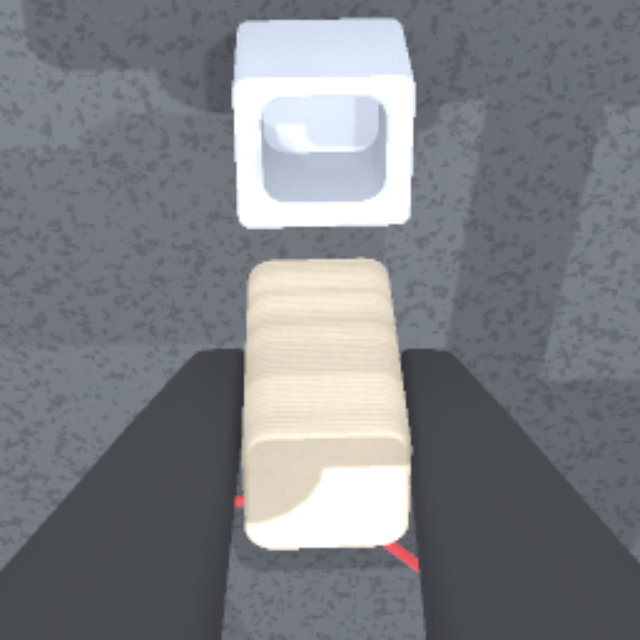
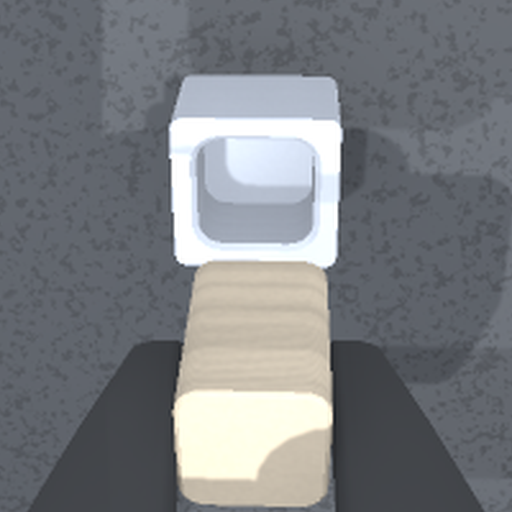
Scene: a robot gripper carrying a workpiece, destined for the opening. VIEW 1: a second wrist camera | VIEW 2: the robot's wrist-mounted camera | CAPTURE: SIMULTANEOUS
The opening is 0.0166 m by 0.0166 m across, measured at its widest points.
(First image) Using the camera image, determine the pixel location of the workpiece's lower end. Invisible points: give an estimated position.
(318, 311)
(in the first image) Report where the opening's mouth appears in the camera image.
(324, 154)
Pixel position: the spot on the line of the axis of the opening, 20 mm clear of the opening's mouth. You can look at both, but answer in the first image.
(330, 249)
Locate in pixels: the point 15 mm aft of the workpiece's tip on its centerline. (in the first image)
(323, 417)
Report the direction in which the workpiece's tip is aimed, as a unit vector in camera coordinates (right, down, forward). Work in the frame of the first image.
[-0.04, -0.46, 0.89]
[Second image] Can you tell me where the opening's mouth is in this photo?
(255, 195)
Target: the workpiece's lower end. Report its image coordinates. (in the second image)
(260, 313)
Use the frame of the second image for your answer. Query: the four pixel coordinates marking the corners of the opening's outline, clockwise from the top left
(194, 140), (316, 142), (312, 247), (198, 245)
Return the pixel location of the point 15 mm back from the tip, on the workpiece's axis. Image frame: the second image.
(256, 396)
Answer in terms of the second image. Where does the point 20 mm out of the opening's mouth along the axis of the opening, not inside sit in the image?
(249, 270)
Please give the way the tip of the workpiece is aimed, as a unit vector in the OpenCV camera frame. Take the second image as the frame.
[0.04, -0.56, 0.83]
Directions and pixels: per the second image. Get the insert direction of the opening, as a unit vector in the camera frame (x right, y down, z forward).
[0.04, -0.56, 0.83]
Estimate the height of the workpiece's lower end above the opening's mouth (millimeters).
30.0
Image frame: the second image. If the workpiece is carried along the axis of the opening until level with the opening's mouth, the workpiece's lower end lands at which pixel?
(267, 193)
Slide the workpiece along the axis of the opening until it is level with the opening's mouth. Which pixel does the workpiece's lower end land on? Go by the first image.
(311, 157)
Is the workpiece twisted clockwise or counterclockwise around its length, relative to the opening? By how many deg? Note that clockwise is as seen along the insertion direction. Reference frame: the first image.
0 degrees
